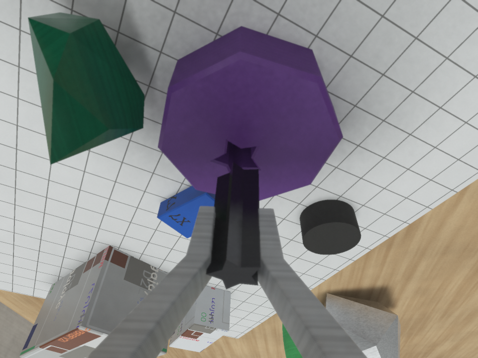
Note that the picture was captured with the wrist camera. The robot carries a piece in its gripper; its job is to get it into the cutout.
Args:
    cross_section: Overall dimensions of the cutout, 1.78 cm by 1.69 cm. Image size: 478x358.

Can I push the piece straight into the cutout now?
No. Swing the piece's tail end 3° further from the camera, pivoting on its tip. Roll it 7° anticlockwise, as seen from its tail end. Shift the piece 0.001 m to the left and 0.001 m nearer to the camera. Then push it straight in.
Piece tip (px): [239, 178]
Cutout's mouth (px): [237, 159]
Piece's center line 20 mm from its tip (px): [237, 219]
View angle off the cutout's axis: 42°
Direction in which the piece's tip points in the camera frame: [0.03, -0.68, 0.73]
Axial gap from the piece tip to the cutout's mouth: 0.009 m
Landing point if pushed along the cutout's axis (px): [240, 162]
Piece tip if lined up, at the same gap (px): [237, 175]
